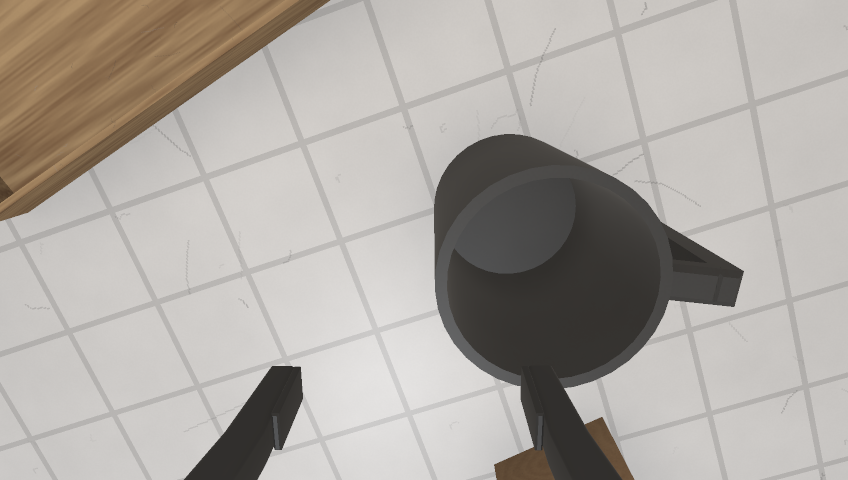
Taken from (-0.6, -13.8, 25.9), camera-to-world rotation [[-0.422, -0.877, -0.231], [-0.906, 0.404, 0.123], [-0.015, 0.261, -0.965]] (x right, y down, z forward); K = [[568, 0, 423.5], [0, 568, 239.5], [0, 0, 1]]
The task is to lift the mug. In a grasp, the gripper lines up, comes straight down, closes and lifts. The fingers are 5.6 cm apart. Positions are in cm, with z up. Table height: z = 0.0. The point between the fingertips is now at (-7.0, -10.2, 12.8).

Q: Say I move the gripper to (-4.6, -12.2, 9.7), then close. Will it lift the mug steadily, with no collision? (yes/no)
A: yes

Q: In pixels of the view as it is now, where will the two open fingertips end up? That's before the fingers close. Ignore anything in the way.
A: (343, 238) and (534, 237)

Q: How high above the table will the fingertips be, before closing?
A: 9.7 cm

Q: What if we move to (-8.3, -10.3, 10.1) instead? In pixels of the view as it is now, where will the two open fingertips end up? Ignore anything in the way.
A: (342, 372) and (525, 372)

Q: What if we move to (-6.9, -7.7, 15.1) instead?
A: (174, 474) and (426, 474)

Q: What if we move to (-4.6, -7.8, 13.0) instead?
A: (166, 341) and (391, 341)

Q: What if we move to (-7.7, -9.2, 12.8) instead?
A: (280, 417) and (494, 417)
